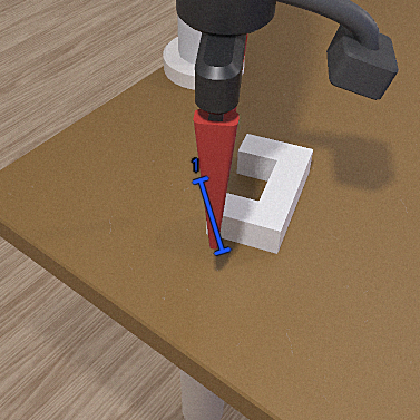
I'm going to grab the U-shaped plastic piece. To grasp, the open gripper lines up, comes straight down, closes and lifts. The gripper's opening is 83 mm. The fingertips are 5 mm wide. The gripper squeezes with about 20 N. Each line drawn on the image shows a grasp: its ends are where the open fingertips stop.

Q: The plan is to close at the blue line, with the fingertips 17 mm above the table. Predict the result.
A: It slips out as the fingers close.
